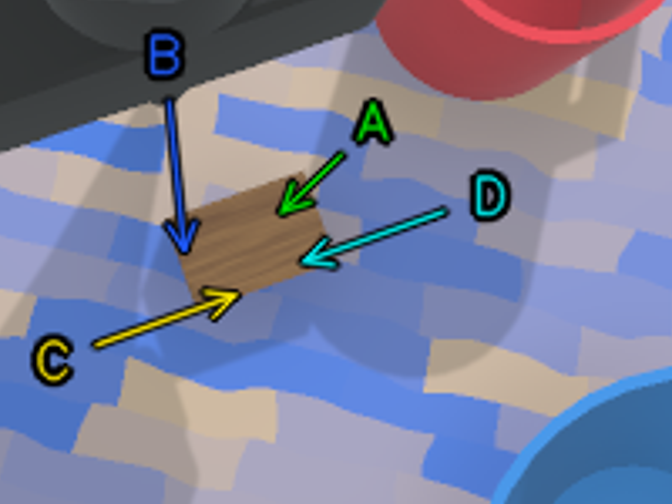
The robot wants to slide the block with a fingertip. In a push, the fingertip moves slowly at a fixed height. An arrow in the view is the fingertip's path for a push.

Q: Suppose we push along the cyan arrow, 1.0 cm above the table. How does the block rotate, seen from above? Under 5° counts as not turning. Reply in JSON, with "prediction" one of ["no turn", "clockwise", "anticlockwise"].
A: {"prediction": "clockwise"}
